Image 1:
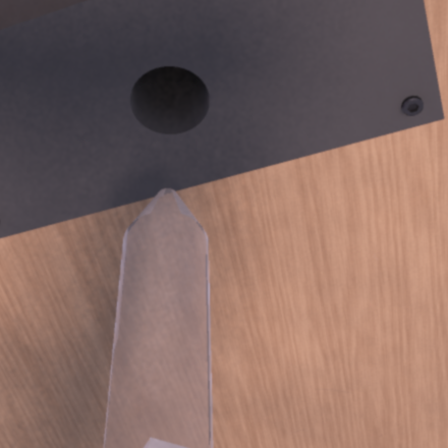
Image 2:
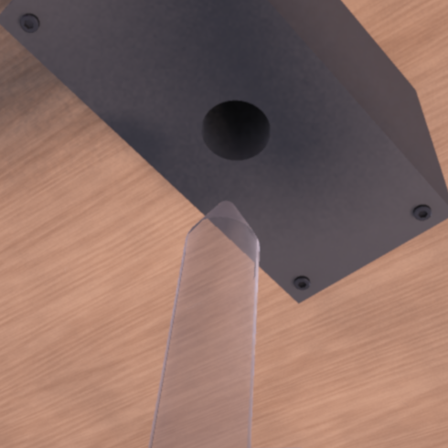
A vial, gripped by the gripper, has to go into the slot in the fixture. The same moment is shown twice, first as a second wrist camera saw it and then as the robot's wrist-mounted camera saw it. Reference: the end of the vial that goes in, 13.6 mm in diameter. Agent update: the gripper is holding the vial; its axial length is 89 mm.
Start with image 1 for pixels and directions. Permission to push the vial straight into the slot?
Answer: Yes. It's lined up and straight, so slide it straight in.
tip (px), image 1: x=167, y=196
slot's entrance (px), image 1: x=169, y=101
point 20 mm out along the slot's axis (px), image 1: x=167, y=161
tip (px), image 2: x=226, y=207
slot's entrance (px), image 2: x=235, y=131
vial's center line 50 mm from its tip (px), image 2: x=203, y=415
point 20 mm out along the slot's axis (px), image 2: x=230, y=179
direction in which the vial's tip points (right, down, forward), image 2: [0.11, -0.57, 0.82]
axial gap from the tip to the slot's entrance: 3.0 cm
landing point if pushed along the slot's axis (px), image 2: x=234, y=132
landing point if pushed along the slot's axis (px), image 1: x=170, y=102

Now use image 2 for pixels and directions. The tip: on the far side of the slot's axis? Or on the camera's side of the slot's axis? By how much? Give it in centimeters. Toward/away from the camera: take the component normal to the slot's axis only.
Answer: 0.0 cm
